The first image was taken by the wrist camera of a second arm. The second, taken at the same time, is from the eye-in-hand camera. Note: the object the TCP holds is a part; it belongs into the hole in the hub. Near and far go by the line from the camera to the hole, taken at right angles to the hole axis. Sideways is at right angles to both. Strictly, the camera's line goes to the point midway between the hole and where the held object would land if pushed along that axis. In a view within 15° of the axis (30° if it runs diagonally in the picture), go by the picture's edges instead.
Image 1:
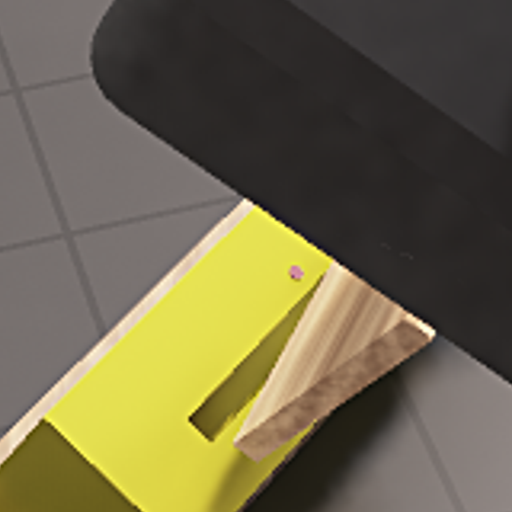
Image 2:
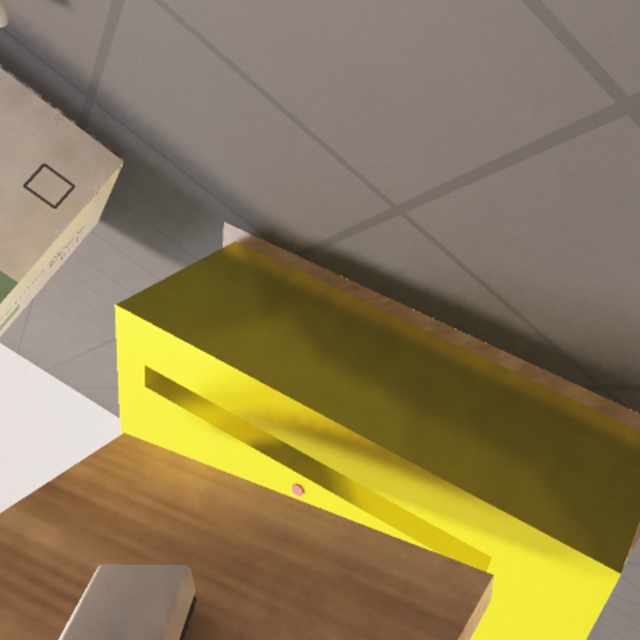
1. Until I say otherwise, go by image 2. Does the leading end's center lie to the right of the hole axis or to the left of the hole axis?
Right

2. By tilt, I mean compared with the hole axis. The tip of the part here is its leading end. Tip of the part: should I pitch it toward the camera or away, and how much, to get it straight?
Toward, 3°

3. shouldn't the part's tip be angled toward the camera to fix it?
yes

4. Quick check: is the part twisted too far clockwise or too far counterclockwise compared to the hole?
counterclockwise

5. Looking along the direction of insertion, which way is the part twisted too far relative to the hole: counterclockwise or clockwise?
counterclockwise

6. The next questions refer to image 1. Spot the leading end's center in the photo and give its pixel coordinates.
(333, 289)

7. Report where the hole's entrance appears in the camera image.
(322, 299)

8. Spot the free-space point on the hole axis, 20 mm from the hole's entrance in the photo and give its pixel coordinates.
(391, 232)

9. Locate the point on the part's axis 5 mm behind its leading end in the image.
(352, 274)

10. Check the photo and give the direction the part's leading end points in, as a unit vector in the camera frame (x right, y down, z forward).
[-0.47, 0.33, 0.82]

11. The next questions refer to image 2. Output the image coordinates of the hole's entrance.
(302, 464)

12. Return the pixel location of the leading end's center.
(289, 506)

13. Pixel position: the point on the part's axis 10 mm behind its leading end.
(239, 555)

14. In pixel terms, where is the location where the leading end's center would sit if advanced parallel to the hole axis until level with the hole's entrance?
(319, 474)

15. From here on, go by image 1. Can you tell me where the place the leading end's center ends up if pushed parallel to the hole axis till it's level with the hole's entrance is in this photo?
(309, 312)

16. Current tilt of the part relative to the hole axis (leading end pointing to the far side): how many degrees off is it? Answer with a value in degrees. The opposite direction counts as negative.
0
